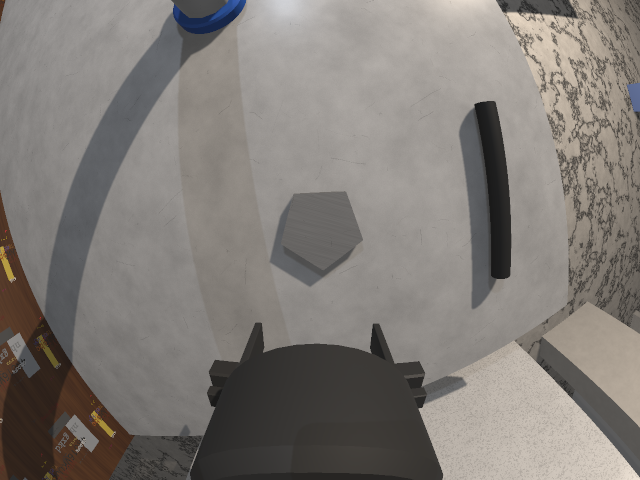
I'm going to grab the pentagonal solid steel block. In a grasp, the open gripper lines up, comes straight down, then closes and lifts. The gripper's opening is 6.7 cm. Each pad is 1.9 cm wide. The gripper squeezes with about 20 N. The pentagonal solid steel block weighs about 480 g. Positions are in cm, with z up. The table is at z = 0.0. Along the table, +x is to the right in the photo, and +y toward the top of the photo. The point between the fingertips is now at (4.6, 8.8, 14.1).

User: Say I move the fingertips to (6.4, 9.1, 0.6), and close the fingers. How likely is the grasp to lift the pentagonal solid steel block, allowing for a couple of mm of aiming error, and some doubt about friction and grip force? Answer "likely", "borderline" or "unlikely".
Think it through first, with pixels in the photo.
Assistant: Open fingertips: (303, 262) and (364, 262)
Their height above the table: 0.6 cm
Way in: a finger hits the pentagonal solid steel block at (301, 256).
Answer: unlikely

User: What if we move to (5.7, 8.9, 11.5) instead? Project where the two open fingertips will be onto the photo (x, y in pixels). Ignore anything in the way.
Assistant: (285, 313) and (380, 313)

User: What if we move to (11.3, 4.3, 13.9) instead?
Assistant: (365, 383) and (449, 374)
